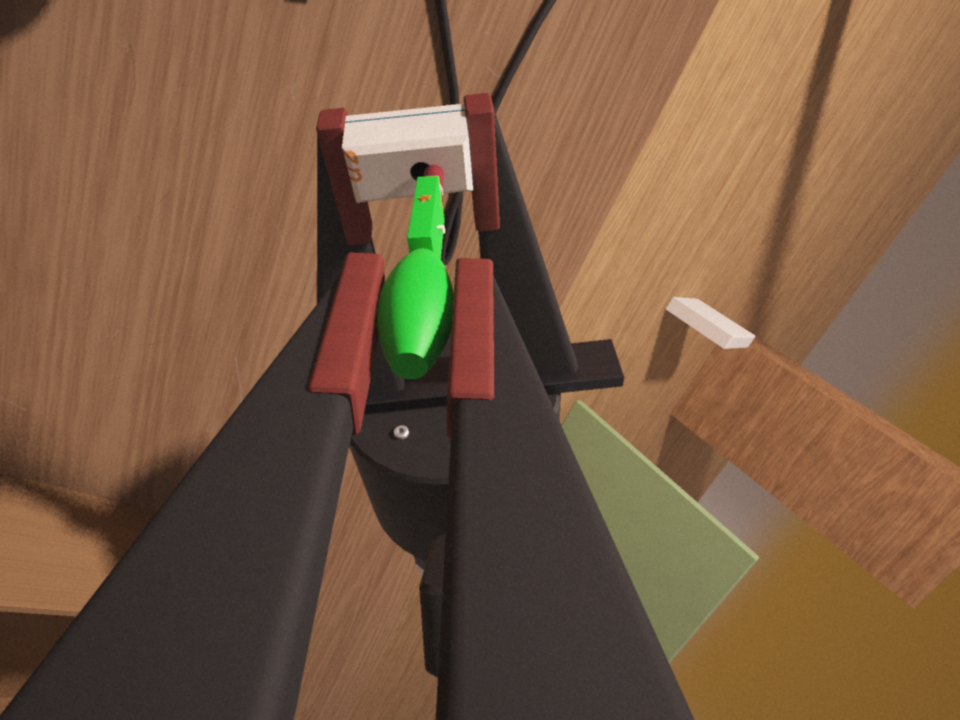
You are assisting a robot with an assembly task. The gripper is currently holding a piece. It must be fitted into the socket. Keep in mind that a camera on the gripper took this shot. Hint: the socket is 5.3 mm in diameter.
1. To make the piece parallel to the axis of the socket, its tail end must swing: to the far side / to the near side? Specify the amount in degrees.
4.5° to the far side

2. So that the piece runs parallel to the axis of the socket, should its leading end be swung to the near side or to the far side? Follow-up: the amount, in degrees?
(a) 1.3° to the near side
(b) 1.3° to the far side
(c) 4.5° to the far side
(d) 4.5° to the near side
d

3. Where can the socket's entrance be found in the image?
(421,172)

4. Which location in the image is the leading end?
(434,173)

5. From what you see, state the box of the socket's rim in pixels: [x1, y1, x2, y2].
[410, 161, 432, 182]

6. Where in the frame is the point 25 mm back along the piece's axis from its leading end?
(426,231)

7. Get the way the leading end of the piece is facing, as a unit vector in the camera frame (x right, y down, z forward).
[0.01, -0.70, 0.72]

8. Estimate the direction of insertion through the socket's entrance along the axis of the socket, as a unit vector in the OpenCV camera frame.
[-0.09, -0.75, 0.66]

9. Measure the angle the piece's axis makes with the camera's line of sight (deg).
27.5

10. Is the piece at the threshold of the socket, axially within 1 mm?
yes

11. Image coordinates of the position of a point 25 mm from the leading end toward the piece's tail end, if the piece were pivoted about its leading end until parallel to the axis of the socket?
(438,239)

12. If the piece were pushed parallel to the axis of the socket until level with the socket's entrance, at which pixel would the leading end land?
(434,172)
